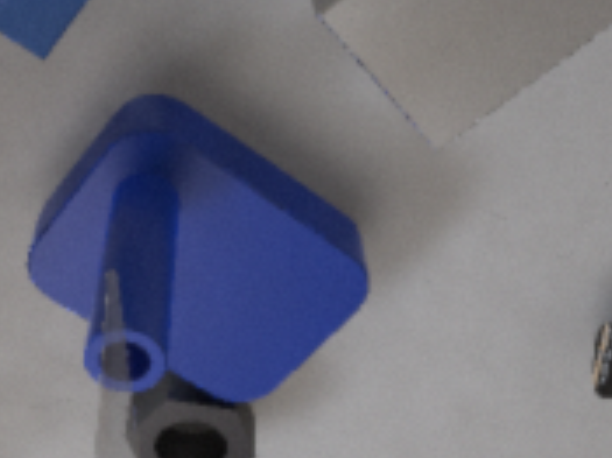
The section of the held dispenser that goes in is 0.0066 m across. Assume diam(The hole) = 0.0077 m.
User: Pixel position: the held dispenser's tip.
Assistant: [112, 273]
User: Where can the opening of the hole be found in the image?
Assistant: [125, 361]
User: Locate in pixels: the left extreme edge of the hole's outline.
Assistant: [99, 358]
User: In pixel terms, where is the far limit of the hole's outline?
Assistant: [122, 381]
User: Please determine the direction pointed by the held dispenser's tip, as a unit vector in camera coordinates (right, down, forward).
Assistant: [-0.08, -0.71, 0.70]
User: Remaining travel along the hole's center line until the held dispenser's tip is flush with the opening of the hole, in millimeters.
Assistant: 7.6 mm
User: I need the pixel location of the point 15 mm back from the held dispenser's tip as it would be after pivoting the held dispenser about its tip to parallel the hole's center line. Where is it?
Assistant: [100, 345]
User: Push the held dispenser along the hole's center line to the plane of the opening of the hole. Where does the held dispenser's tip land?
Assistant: [117, 241]
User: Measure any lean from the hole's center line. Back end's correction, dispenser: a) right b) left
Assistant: b
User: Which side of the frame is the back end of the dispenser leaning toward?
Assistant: Right
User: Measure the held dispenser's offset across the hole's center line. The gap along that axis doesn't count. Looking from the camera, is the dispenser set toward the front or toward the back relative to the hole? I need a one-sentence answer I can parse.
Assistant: It is set toward the front.
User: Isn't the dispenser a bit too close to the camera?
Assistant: Yes
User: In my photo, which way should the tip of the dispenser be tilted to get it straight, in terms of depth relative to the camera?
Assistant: Away from the camera
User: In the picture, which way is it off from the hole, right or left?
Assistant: left
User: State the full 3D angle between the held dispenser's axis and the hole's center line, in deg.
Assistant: 11°
